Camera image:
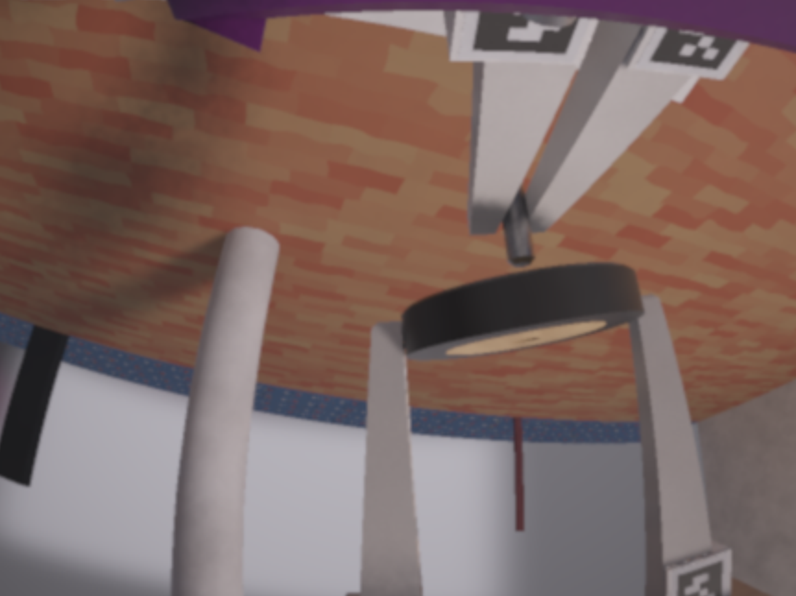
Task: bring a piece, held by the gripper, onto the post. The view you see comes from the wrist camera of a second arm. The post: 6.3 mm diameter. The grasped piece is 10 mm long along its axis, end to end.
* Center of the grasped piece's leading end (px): (518, 297)
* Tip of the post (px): (522, 265)
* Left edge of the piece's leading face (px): (404, 317)
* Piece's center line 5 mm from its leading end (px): (522, 319)
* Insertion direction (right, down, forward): [-0.07, -0.94, 0.34]
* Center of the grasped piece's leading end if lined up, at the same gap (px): (526, 295)
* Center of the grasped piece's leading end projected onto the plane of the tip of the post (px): (514, 267)
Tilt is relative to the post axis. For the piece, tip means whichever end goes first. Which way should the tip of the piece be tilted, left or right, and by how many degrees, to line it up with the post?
Right, 2.9 degrees
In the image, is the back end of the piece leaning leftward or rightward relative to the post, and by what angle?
Rightward, 2.9°
